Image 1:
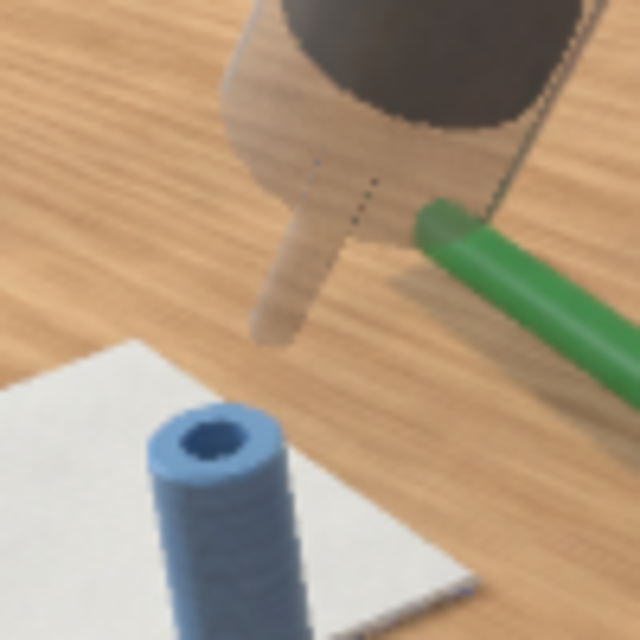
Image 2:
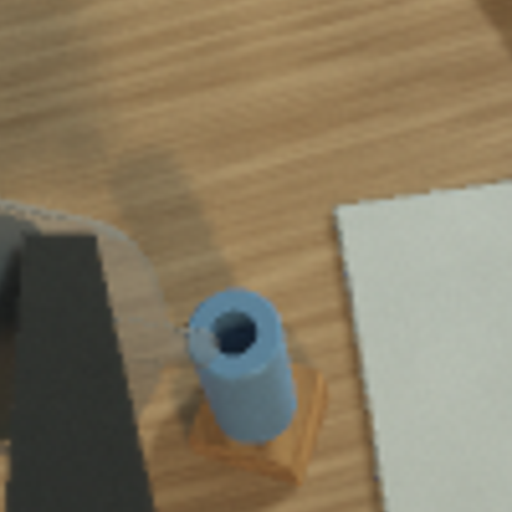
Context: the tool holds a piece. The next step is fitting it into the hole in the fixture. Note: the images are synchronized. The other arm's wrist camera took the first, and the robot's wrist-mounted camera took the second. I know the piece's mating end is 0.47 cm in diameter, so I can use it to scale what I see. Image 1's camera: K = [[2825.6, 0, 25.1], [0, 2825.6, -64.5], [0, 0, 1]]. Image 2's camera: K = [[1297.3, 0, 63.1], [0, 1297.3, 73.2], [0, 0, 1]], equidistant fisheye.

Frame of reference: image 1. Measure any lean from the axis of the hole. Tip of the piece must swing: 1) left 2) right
2

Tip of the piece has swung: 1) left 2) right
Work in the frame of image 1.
1

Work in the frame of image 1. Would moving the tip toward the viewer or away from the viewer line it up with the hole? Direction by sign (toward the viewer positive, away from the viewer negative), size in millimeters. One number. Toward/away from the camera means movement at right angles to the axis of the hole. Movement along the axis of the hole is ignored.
0

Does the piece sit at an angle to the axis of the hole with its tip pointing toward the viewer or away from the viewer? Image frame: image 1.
Away

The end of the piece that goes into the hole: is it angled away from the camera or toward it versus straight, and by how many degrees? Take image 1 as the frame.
Away from the camera, 20.2°
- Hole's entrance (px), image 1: (214, 440)
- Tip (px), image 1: (270, 330)
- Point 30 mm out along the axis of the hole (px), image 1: (162, 105)
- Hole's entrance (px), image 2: (233, 333)
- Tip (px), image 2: (203, 348)
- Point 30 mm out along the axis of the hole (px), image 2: (199, 220)
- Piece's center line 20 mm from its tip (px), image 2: (88, 338)
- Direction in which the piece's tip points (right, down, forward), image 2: [0.62, 0.22, 0.75]
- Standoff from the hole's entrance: 9 mm
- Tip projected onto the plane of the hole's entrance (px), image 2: (214, 376)
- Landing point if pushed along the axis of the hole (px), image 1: (284, 432)

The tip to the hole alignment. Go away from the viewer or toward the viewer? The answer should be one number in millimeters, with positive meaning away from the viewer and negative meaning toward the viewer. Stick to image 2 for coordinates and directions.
+4
